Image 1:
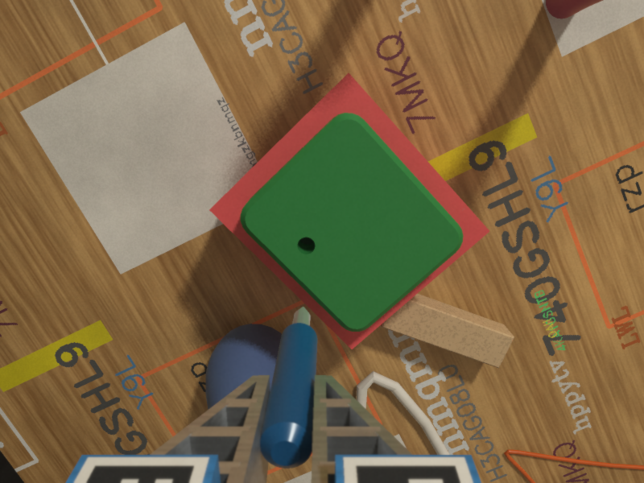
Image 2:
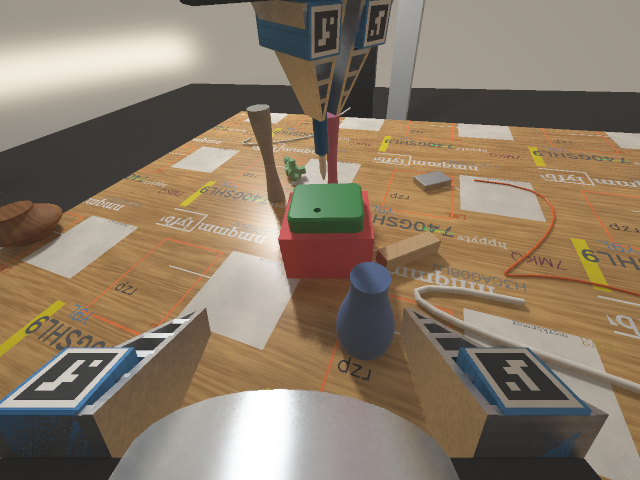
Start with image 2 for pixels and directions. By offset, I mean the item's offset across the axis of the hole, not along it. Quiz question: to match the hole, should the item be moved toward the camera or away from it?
Away from it
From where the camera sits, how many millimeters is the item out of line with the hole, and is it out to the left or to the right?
6.3 mm, to the right
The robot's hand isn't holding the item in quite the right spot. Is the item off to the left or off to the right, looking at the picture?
It's off to the right.
